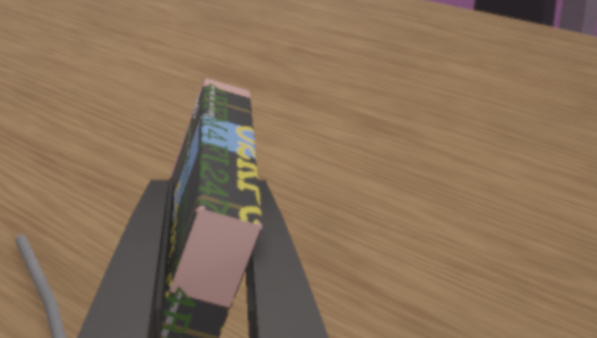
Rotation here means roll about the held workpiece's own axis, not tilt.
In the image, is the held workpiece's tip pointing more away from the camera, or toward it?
Away
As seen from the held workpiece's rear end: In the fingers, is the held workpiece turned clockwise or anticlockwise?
Clockwise
